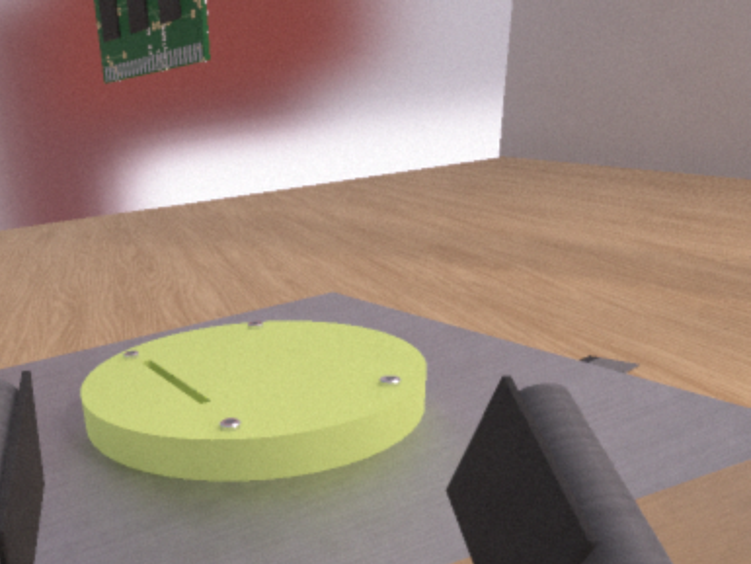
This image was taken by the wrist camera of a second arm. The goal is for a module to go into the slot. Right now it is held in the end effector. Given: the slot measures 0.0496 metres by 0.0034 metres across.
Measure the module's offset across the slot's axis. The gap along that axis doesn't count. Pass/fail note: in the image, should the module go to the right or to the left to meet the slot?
To the left
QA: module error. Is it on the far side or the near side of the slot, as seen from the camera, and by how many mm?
Near side, 4.2 mm
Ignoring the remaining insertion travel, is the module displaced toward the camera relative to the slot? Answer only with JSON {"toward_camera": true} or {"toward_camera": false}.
{"toward_camera": true}
